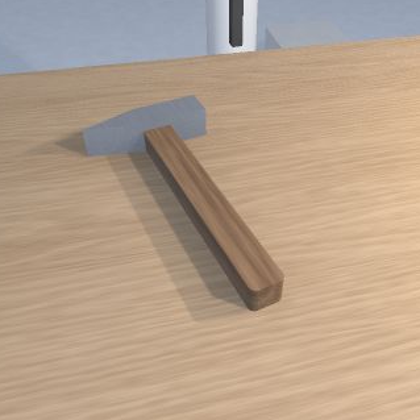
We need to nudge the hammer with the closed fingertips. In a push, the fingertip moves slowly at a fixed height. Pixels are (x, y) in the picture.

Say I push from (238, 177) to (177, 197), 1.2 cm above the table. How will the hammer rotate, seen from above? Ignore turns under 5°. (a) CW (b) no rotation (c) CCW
a
